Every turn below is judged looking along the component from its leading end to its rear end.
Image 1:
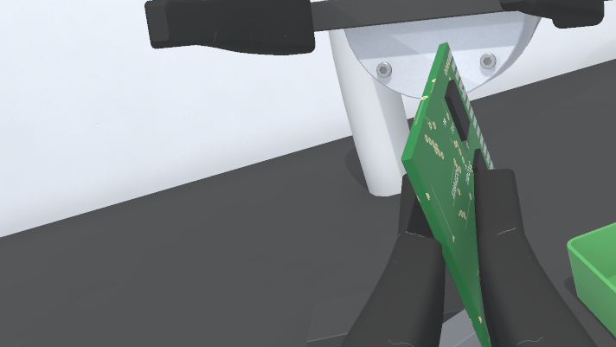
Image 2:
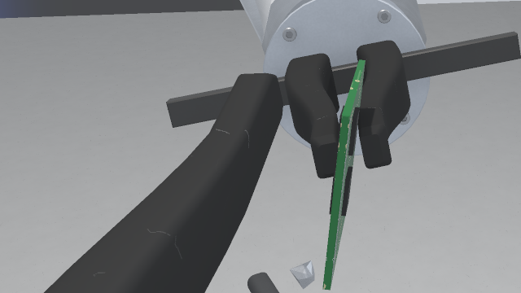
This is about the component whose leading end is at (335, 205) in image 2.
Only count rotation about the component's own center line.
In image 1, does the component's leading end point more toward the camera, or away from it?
away
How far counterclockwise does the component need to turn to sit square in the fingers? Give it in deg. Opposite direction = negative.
17
